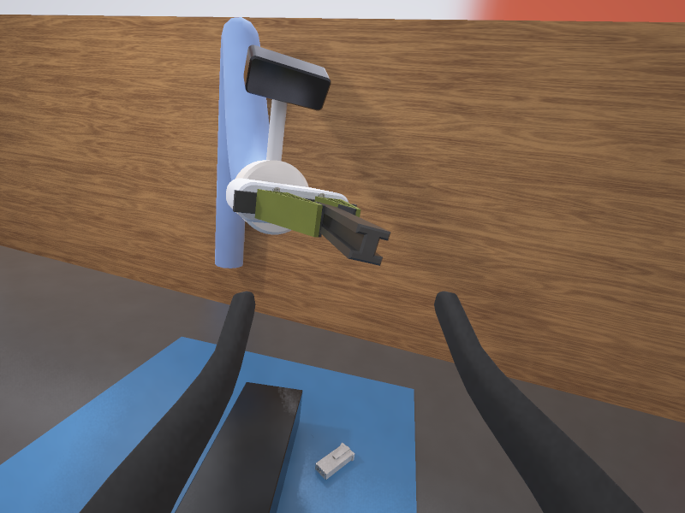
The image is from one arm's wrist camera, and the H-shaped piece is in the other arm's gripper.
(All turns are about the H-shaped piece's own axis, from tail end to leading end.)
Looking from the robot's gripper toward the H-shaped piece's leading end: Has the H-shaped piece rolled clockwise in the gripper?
No
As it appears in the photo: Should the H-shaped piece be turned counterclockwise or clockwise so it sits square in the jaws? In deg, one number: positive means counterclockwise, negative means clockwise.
7.8
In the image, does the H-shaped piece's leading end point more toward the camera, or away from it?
Toward
